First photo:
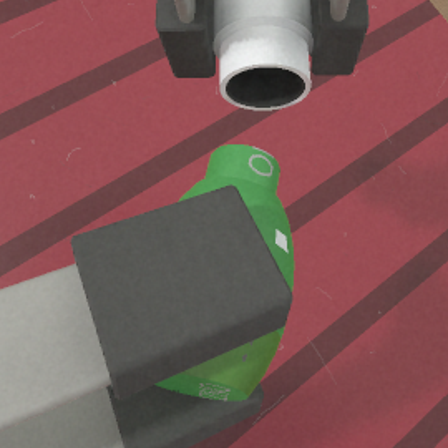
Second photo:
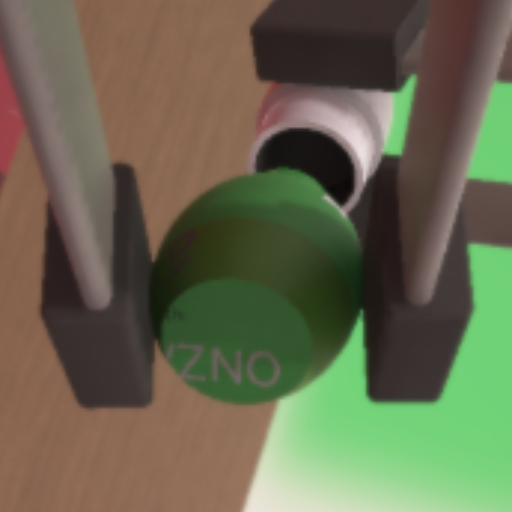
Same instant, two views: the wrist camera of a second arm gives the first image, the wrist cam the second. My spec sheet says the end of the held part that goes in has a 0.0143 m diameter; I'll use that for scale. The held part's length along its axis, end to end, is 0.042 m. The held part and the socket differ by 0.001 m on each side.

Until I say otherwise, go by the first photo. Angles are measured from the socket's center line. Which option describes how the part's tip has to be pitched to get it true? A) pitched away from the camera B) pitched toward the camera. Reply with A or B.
B
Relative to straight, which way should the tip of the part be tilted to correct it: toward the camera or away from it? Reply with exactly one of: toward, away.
toward
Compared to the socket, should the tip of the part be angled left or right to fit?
Left.
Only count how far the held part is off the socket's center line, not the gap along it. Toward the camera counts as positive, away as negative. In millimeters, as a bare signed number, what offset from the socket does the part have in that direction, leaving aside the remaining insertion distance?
1.2
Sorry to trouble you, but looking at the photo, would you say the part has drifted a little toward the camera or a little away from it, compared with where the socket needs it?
toward
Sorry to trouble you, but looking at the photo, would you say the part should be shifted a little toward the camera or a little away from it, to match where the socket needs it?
away
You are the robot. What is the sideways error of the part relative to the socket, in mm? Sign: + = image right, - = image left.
-4.6 mm
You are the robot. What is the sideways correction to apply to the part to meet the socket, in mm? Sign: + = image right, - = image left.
+4.6 mm
